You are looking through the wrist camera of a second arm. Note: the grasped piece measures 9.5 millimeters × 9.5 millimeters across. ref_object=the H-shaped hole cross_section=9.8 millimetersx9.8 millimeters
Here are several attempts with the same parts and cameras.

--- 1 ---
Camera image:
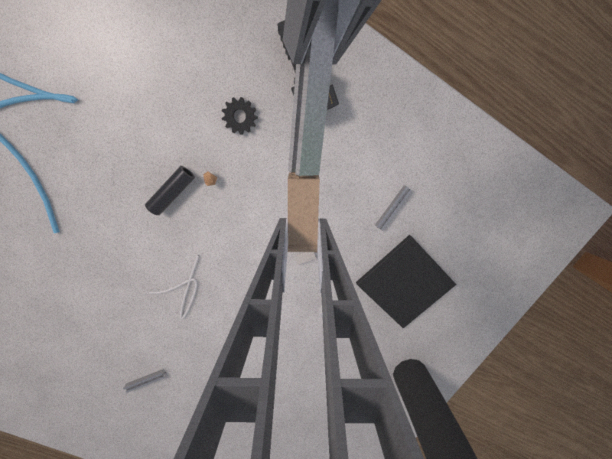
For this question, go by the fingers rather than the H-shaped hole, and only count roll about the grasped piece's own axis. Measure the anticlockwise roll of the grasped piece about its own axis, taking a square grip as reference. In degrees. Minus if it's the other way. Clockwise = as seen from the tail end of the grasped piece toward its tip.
2
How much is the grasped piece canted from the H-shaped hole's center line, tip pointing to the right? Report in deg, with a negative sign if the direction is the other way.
-5
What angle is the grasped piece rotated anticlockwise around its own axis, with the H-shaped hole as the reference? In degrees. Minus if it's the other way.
31
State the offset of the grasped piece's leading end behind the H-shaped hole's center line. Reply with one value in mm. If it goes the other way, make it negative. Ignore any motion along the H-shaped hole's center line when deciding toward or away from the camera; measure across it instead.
-2.4
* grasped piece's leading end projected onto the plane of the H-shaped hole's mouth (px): [303, 177]

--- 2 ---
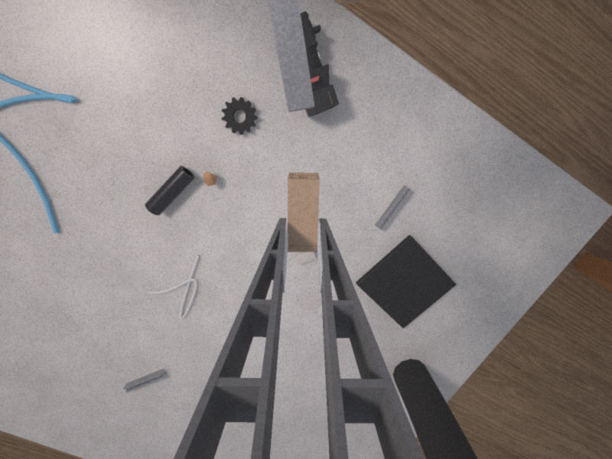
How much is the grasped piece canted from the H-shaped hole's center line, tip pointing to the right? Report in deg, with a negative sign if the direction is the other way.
11
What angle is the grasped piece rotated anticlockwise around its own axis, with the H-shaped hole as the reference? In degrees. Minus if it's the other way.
0
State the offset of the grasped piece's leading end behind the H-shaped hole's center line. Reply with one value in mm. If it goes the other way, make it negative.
-8.3
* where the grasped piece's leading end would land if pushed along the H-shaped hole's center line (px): [300, 180]

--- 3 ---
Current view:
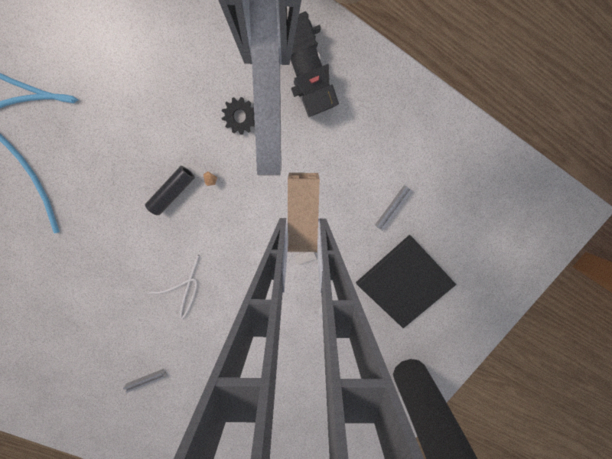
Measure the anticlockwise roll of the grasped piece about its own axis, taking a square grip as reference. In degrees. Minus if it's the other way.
0
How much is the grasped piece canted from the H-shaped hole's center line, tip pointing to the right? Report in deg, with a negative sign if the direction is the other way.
0
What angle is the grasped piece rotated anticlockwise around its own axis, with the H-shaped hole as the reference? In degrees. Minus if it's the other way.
2
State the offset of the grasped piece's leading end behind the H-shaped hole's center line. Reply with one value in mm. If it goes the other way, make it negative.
-0.3
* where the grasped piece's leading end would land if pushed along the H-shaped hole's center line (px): [269, 175]

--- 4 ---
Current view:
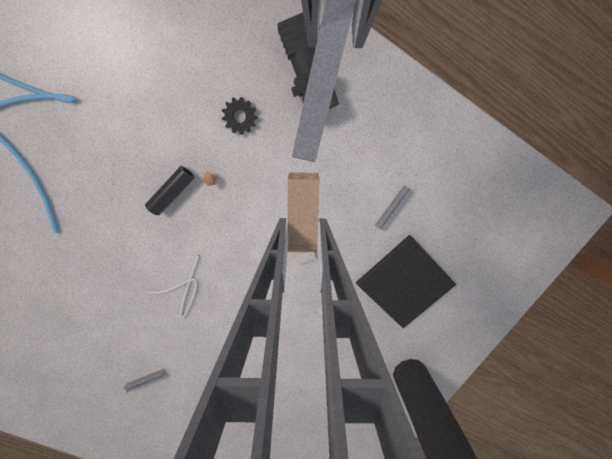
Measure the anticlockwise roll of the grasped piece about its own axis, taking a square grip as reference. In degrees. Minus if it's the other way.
0
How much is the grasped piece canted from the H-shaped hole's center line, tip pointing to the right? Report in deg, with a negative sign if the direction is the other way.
-13
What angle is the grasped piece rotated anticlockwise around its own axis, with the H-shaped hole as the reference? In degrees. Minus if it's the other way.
0
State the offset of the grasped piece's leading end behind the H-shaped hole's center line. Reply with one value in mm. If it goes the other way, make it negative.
-3.6
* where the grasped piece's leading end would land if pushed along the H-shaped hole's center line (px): [303, 177]

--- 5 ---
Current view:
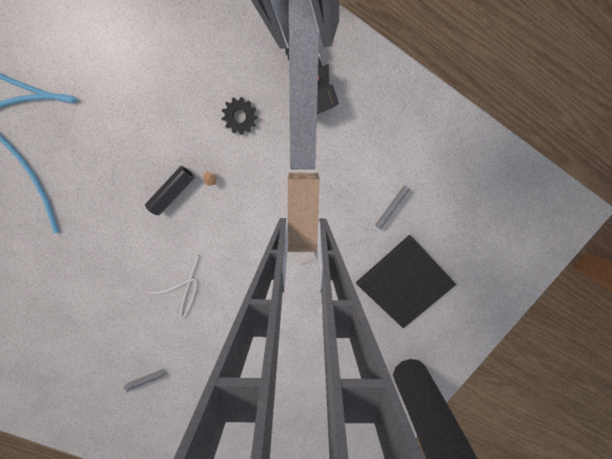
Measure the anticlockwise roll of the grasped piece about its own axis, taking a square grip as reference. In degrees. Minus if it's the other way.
23
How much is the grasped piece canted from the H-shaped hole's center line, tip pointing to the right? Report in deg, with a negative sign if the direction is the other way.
0
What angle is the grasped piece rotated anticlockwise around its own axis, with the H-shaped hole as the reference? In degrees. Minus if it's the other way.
2
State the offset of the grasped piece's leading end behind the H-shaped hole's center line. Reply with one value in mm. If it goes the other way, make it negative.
-10.4
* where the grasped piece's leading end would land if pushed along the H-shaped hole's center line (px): [302, 181]

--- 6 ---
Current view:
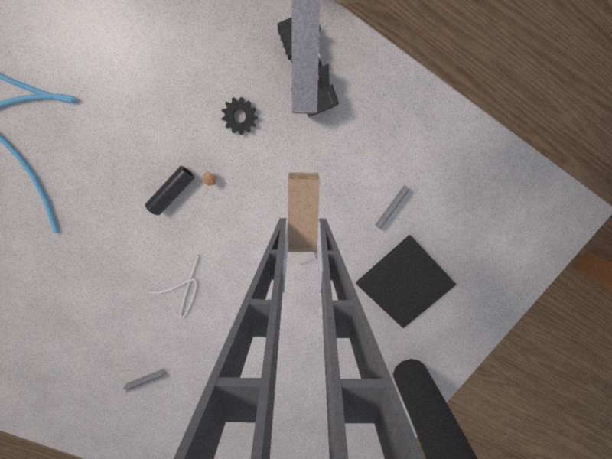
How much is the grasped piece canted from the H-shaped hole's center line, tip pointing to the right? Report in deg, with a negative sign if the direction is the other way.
0
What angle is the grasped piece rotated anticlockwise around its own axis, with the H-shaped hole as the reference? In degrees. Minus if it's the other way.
0
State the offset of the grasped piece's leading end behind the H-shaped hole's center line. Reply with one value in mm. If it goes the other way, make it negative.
0.0
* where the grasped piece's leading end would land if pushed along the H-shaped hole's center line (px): [303, 175]
